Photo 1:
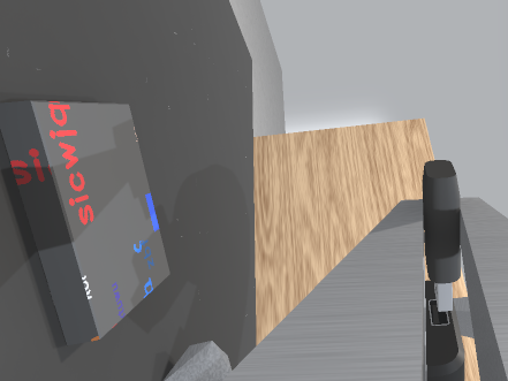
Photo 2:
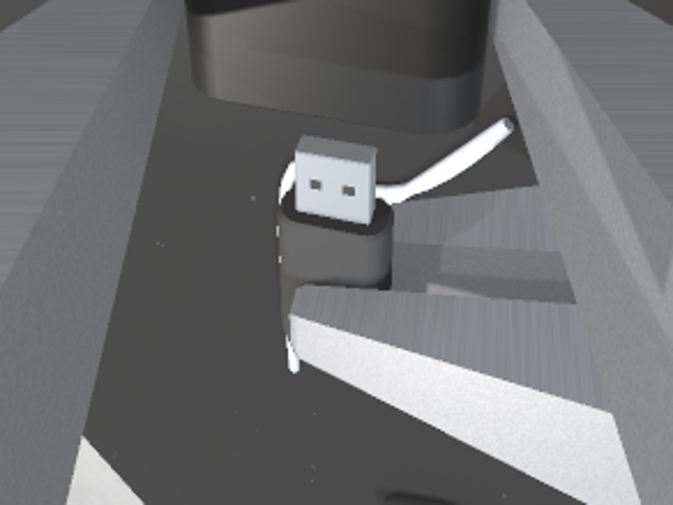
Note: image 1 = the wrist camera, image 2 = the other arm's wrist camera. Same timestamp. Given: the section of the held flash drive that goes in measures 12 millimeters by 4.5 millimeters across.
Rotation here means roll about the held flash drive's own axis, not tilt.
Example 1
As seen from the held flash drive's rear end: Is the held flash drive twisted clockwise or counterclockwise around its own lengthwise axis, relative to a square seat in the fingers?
counterclockwise
